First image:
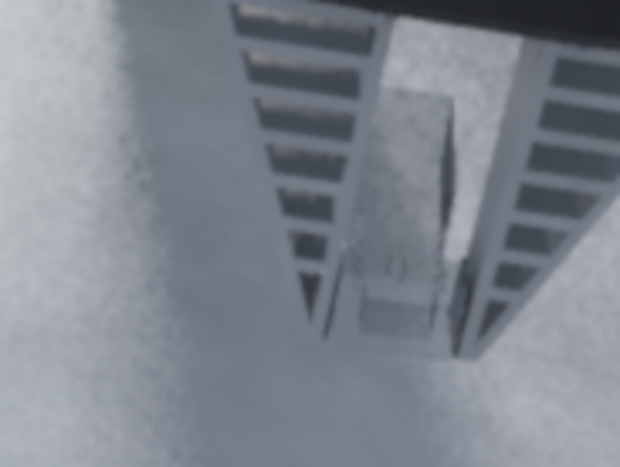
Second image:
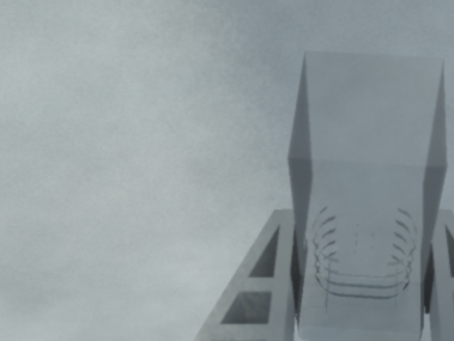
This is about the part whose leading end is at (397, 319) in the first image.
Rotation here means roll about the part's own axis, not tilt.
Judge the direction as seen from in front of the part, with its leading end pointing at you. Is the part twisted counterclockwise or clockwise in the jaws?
Counterclockwise

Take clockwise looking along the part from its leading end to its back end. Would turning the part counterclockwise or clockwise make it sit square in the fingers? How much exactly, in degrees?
Clockwise, 3°
